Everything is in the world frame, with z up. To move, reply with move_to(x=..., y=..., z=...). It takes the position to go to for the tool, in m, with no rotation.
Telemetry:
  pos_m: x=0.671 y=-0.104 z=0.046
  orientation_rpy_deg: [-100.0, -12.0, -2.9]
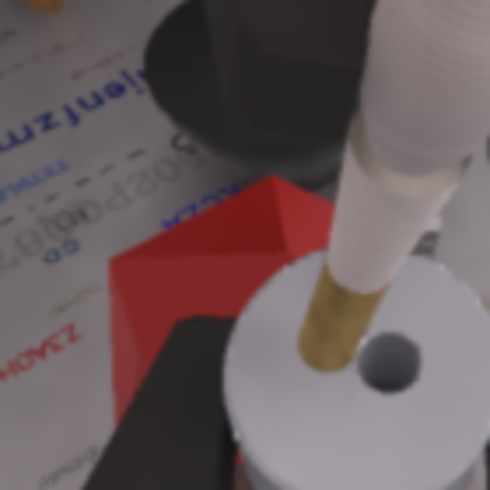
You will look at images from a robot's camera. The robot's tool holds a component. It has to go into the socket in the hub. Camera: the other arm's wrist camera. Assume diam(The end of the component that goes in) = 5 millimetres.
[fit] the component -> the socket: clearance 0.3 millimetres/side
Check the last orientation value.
[-100.0, -12.0, -2.9]
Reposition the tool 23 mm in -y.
move_to(x=0.671, y=-0.127, z=0.046)
